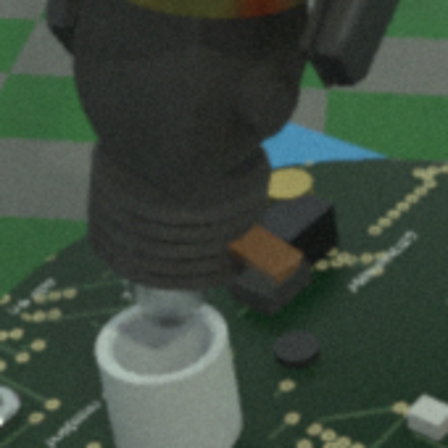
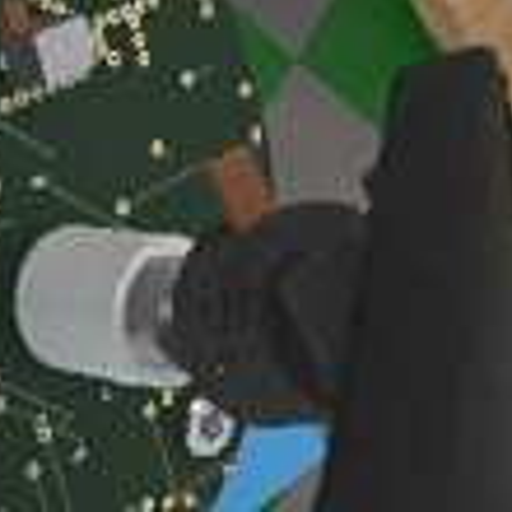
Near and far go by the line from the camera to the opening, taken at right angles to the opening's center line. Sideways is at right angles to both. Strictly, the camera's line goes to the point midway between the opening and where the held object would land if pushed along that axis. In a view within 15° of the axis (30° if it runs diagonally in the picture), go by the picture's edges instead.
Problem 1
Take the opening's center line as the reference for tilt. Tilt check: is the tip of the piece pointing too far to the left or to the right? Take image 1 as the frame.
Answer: left

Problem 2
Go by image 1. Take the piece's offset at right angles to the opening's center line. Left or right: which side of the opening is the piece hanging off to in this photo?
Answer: right

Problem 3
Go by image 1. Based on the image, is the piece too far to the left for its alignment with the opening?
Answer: No

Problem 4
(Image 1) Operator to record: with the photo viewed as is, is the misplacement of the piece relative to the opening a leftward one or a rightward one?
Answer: Rightward

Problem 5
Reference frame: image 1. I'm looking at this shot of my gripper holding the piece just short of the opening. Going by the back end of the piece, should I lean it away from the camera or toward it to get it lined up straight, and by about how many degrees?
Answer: Away from the camera, 7.7°

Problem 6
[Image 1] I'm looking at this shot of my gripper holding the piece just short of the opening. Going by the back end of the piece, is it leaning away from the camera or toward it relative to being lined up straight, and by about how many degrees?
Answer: Toward the camera, 7.7°

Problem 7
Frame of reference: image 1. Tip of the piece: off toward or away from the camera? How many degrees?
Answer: Away, 7.7°

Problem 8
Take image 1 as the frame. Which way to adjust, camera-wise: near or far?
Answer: Near.

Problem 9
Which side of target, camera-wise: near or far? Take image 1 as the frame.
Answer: Far.

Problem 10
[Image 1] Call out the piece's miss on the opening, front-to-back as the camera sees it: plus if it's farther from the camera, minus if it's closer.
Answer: +1.8 mm
